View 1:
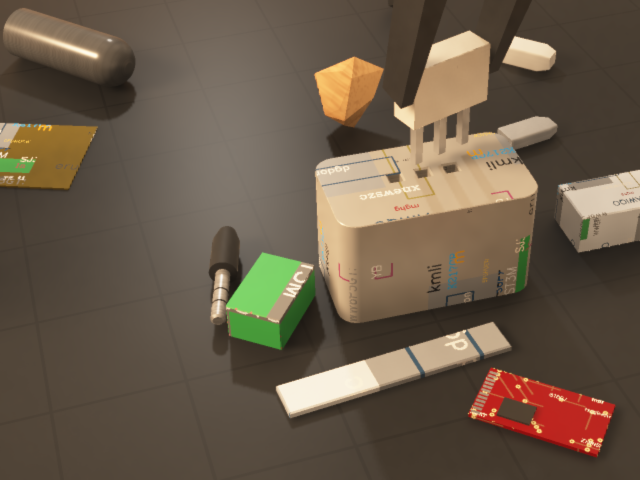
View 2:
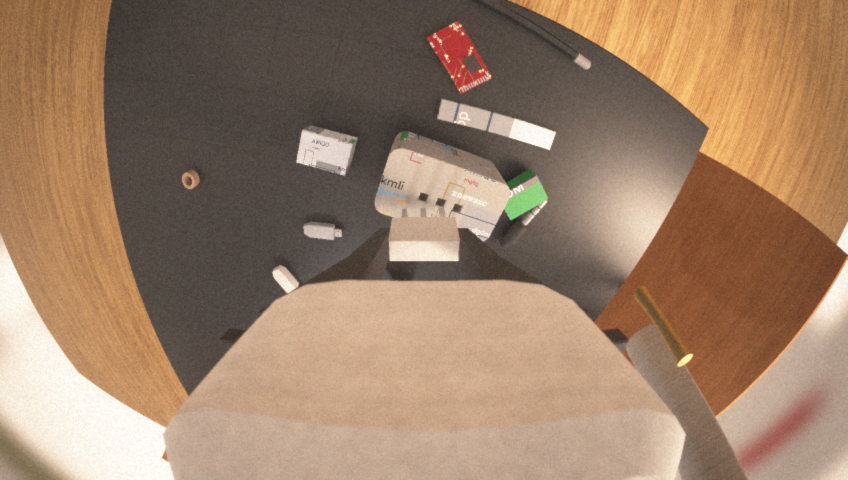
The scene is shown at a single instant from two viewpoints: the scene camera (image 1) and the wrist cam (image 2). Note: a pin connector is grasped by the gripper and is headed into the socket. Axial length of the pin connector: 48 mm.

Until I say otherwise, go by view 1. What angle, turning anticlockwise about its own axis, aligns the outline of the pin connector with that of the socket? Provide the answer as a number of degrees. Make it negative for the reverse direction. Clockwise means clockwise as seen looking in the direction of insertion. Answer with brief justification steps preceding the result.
Across its tip, its midline runs from (412,163) to (465,140)
Matched to the socket, that would run from (407,157) to (470,145)
So it's rolled about 19° anticlockwise
Answer: -19

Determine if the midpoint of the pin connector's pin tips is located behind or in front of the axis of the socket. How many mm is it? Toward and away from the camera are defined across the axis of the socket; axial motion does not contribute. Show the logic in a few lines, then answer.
View 1: tip at (439,151), socket at (423,172)
View 2: tip at (423,210), socket at (440,202)
Let g be the gap along the axis, d the offset away from view 1's camera, and s the offset to the right in view 1
s ≈ 6.3 mm
In view 1 it looks 8.8 mm out along the axis: 0.81 g + 0.58 d = 8.8
In view 2 it looks -11.7 mm across the axis (right is positive): -0.73 d - 0.69 s = -11.7
Solving: g = 3.7 mm, d = 10.1 mm
Answer: behind, 10.1 mm

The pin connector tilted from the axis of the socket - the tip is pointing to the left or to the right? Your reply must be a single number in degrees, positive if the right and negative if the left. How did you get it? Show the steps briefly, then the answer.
Tip at (439,151)
30 mm back along its center line: (441,89)
If it were straight, that would be at (442,89)
The difference has a component of 0.6 px to the left
At about 2.52 px/mm, that's 0.6 / 2.52 = 0.2 mm
Its back end leans asin(0.2 / 30) = 0° that way
Answer: 0
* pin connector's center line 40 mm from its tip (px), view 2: (424,243)
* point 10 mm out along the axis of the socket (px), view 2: (441,209)
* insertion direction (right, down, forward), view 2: [0.00, -0.53, 0.85]
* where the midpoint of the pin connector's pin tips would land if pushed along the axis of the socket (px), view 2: (423,208)
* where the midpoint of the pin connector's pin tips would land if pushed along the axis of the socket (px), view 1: (439,158)

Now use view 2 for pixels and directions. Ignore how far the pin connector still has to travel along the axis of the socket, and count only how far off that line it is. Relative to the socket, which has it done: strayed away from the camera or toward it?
away

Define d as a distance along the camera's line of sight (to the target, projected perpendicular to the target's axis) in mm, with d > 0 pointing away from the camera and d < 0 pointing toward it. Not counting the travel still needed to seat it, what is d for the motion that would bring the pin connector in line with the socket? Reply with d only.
-3.2
